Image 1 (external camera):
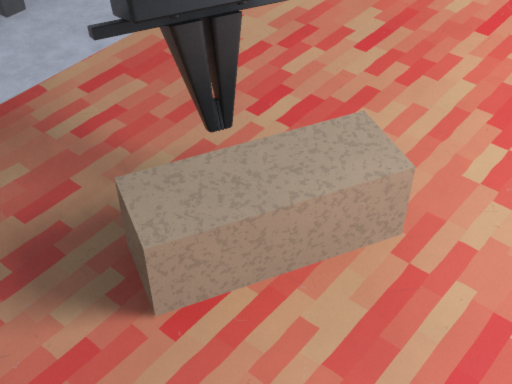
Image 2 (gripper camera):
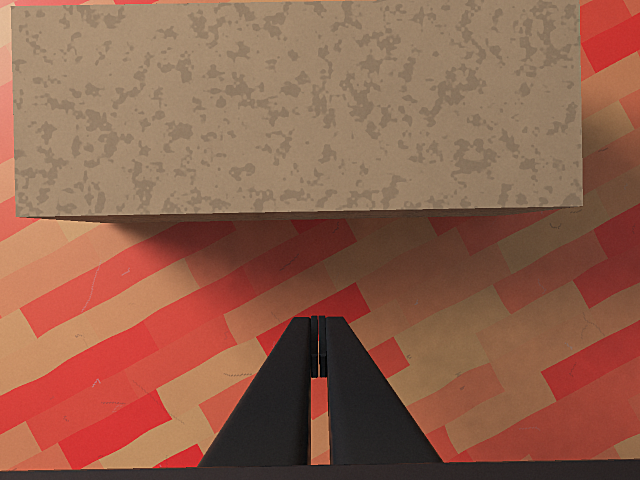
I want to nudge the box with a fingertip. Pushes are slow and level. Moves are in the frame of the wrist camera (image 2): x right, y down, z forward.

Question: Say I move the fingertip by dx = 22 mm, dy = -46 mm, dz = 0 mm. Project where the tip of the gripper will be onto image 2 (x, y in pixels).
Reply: [403, 150]

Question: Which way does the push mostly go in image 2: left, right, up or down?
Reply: up

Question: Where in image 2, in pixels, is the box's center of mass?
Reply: [301, 130]

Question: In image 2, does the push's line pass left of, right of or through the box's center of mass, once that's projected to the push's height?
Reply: Right of it

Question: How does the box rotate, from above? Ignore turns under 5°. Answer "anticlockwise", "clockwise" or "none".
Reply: anticlockwise
